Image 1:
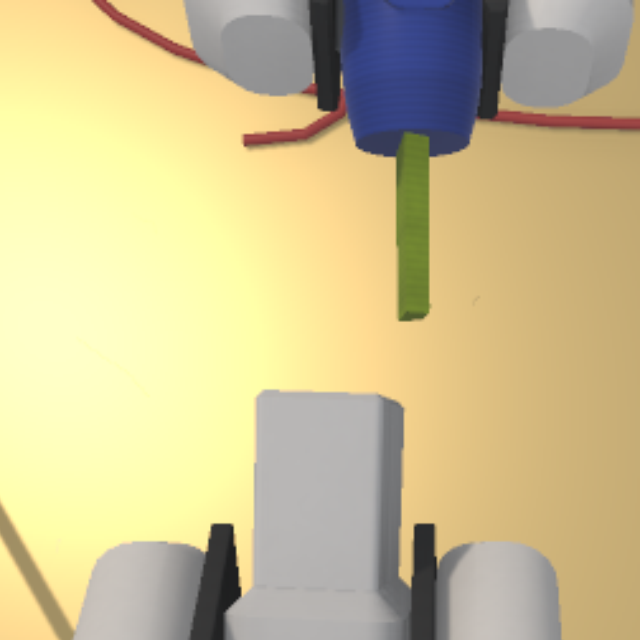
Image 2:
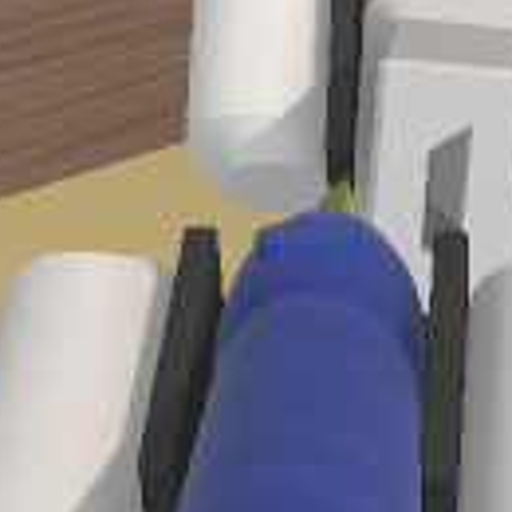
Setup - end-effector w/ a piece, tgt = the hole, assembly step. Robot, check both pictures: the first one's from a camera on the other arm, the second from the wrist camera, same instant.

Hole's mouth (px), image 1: [335, 396]
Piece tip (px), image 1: [414, 316]
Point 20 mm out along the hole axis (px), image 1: [344, 43]
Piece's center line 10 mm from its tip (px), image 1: [412, 142]
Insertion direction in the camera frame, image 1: [-0.04, 0.99, 0.14]
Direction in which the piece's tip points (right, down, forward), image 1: [0.01, 0.99, 0.14]
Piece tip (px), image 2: [339, 247]
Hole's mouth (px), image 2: [443, 205]
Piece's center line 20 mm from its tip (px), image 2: [320, 390]
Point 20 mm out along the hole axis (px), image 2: [422, 331]
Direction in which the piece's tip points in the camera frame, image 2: [-0.01, -0.33, 0.95]
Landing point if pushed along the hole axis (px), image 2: [348, 220]
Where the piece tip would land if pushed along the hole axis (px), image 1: [411, 399]

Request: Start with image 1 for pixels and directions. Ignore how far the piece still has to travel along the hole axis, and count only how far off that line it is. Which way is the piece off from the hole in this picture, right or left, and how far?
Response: Right, 5 mm

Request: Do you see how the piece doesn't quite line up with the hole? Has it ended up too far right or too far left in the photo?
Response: It's ended up too far right.

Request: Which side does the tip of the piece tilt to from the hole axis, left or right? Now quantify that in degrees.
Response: 2° right

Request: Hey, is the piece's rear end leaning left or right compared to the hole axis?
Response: Left

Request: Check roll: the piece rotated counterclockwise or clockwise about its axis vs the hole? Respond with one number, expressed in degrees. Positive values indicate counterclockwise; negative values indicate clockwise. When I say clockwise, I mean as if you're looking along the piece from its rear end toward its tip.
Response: 9

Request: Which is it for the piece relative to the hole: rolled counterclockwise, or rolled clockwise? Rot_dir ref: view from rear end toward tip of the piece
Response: Counterclockwise

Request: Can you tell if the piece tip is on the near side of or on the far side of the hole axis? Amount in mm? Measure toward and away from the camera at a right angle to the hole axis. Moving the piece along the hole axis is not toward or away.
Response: 1 mm to the far side

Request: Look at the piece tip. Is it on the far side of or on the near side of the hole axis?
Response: Far side
